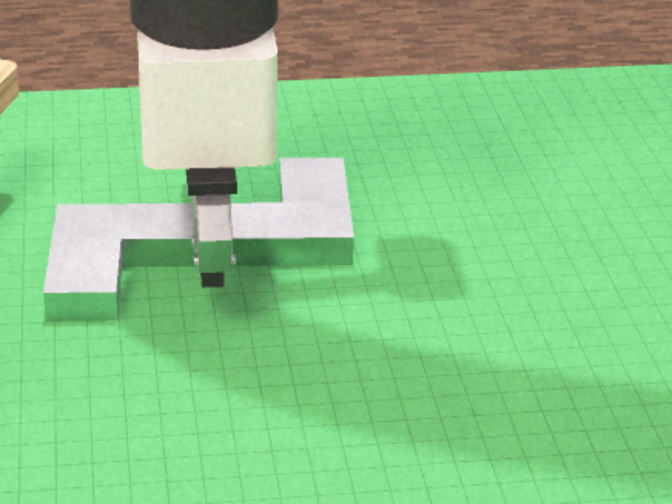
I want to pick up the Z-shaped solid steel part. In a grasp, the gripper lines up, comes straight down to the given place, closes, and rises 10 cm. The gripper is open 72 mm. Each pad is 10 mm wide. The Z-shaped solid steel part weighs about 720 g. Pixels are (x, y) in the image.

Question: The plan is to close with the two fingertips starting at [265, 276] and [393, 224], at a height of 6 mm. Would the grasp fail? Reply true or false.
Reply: true
